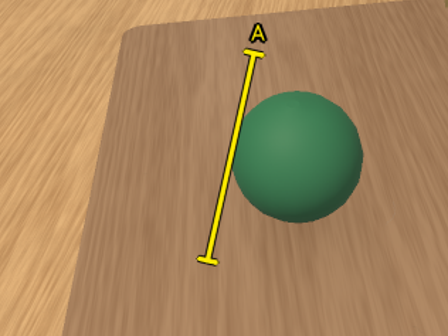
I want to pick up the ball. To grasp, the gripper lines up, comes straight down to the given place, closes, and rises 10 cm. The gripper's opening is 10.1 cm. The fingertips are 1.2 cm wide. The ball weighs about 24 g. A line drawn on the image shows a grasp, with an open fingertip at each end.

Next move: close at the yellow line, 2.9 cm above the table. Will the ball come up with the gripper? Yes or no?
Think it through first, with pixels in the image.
Open fingertips: (207, 260) and (253, 53)
Way in: clear.
The fingers overlap it by 0.9 cm from their tips.
They meet a corner or a slope.
That's too steep for friction to hold.
Answer: No
